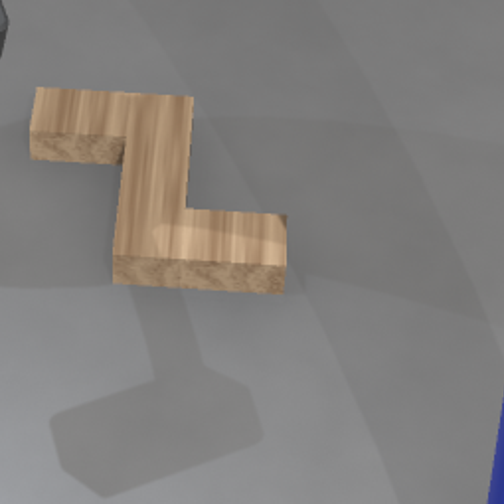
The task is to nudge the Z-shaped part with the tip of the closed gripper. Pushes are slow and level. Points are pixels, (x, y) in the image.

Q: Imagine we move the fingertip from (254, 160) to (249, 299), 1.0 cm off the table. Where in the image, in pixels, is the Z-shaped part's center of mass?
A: (154, 186)

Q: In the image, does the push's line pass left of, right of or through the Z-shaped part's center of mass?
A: Right of it

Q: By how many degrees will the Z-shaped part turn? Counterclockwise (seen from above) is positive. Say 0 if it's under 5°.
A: -33
